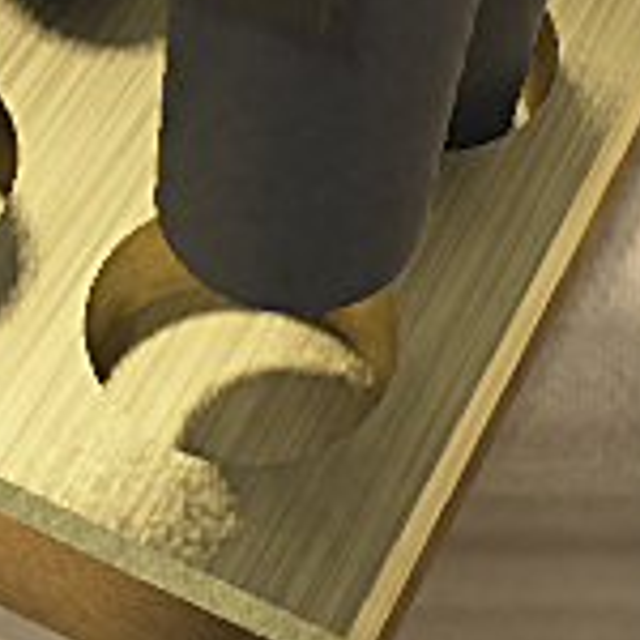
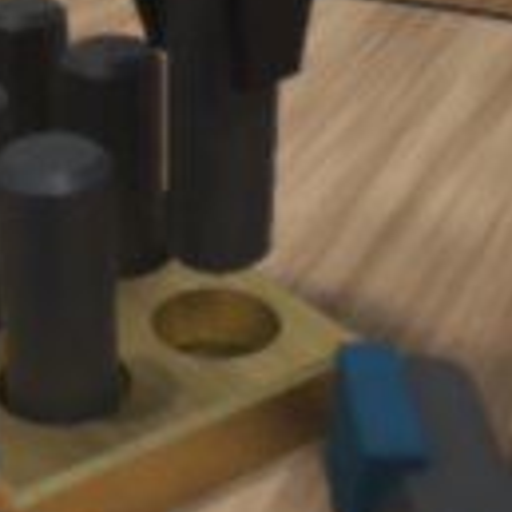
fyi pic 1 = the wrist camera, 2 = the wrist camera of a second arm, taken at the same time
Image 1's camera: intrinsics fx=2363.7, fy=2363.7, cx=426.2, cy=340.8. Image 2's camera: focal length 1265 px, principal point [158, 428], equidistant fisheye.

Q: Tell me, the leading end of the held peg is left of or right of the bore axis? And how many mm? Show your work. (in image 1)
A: Lower end at [287, 218], bore at [243, 327]
Gap along the axis ≈ 11.4 mm
Pushed straight in, it lands at [271, 316]
Its miss has a component of 25.8 px right
Scale that way ≈ 15.03 px/mm
Offset = 25.8 / 15.03 = 1.7 mm
=> Right, 1.7 mm
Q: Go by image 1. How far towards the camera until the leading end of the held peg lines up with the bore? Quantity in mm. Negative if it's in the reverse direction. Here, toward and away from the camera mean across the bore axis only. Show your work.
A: Image 1: lower end at [287, 218], bore at [243, 327]
Image 2: lower end at [217, 253], bore at [215, 321]
Let g be the gap along the axis, d the offset away from image 1's camera, and s the offset to the right in image 1
s ≈ 1.7 mm
In image 1 it looks 7.2 mm out along the axis: 0.54 g + 0.84 d - 0.01 s = 7.2
In image 2 it looks 10.7 mm out along the axis: 0.84 g + 0.29 d + 0.46 s = 10.7
Solving: g = 11.4 mm, d = 1.3 mm
=> 1.3
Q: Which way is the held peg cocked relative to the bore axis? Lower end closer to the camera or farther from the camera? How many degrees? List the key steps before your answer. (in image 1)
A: If it were straight, the held peg would be seen about 36° from end-on
It's seen about 35° from end-on
Its top leans 36 - 35 = 1° closer to the camera, so its lower end points farther from the camera
=> Farther, 1°
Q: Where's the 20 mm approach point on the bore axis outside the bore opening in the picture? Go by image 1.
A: [270, 146]
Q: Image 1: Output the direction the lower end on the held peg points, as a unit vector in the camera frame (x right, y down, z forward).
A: [-0.14, 0.53, 0.84]
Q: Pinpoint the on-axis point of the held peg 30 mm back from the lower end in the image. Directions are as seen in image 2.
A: [222, 76]
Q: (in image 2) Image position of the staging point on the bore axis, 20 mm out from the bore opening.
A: [218, 211]
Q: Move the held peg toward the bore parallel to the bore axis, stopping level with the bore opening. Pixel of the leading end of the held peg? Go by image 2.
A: [215, 314]
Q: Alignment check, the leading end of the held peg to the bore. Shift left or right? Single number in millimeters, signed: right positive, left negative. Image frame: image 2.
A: 0.0
